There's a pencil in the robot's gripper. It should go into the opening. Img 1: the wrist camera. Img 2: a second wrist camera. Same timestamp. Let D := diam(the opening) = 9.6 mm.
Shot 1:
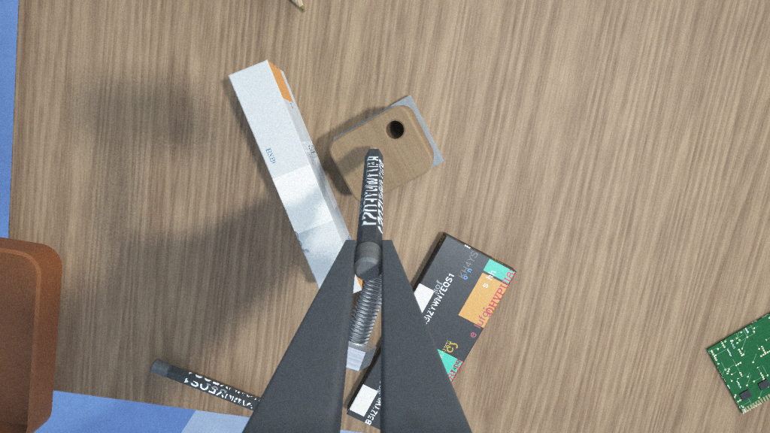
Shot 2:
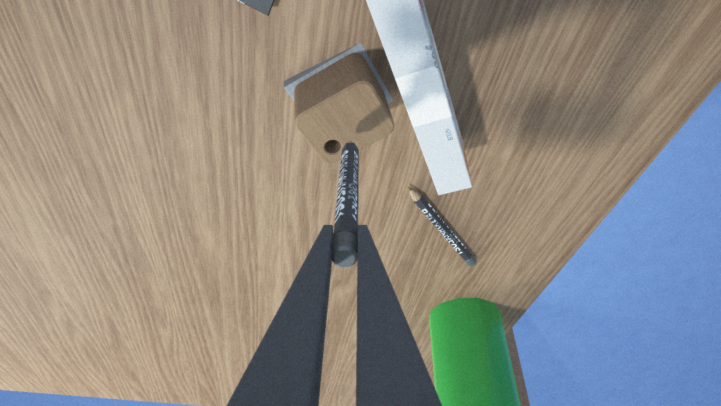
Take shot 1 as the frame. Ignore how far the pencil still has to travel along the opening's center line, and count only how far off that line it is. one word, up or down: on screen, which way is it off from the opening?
down
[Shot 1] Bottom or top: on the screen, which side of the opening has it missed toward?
bottom
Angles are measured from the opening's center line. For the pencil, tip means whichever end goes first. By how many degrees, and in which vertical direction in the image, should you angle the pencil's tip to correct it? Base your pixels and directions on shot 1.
14.3° down
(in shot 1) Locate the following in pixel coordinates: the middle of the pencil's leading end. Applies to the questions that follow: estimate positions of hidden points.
x=374, y=147
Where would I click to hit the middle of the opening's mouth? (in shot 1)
x=394, y=129
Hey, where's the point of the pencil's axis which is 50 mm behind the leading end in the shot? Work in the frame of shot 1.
x=372, y=186
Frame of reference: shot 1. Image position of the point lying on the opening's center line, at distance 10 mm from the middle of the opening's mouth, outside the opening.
x=392, y=131
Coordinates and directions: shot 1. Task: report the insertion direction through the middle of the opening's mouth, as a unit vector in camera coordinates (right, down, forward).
[0.12, -0.23, 0.96]
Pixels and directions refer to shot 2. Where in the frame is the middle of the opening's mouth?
x=332, y=147
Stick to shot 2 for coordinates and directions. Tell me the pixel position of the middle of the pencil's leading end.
x=350, y=141
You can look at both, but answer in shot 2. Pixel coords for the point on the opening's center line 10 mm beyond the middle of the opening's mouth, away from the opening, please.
x=334, y=157
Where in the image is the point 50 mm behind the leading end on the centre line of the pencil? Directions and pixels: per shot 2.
x=348, y=178
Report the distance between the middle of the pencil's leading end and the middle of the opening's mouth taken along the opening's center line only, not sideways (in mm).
7.6 mm
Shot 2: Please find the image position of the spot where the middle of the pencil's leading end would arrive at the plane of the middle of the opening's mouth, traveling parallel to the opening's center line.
x=349, y=133
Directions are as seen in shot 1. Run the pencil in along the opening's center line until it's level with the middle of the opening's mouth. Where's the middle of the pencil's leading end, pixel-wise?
x=376, y=145
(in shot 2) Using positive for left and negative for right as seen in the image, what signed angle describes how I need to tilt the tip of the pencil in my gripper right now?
5.3°
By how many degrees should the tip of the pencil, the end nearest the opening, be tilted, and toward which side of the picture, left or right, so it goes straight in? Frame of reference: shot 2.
5.3° to the left
